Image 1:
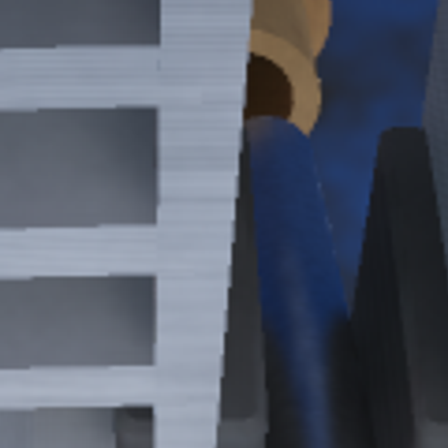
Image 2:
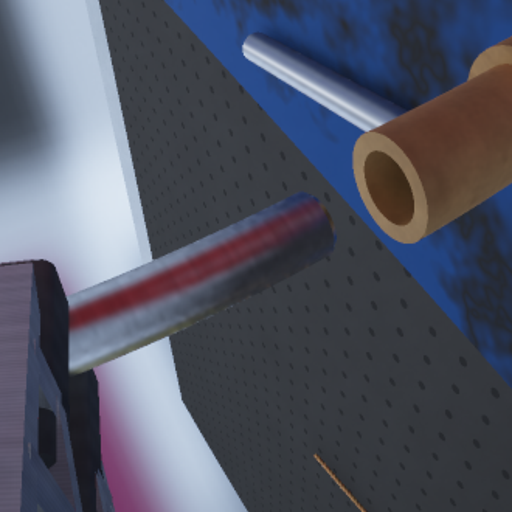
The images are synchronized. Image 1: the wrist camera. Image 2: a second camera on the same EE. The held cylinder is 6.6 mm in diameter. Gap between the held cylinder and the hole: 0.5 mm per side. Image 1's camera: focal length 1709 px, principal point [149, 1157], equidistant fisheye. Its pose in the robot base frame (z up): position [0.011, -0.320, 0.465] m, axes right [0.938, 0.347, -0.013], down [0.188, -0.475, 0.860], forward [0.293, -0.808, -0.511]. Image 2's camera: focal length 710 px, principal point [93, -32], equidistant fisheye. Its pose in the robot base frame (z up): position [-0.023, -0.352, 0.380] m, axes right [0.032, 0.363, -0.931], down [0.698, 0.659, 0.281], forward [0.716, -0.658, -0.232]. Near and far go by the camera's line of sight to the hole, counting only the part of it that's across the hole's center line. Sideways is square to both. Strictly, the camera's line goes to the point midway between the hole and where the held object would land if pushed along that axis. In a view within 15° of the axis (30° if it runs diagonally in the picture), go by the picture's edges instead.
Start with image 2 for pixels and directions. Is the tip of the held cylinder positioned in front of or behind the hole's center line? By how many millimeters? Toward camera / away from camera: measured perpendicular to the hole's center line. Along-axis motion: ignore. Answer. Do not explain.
2.1 mm behind

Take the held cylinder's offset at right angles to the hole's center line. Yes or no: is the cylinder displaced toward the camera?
No

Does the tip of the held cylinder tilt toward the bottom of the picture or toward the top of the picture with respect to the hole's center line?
up

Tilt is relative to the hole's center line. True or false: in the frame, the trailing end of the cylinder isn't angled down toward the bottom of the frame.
False
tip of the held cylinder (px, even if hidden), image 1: [264, 154]
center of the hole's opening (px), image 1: [240, 98]
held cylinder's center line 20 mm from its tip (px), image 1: [286, 288]
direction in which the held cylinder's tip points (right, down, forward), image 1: [-0.01, -0.85, 0.53]
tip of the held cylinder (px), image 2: [319, 220]
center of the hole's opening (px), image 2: [388, 188]
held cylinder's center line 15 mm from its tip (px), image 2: [172, 292]
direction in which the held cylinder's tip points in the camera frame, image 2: [0.92, -0.31, 0.24]
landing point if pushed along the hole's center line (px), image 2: [377, 191]
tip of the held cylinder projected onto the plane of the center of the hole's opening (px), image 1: [260, 116]

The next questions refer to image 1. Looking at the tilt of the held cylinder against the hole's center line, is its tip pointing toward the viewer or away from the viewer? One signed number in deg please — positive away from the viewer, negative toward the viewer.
1
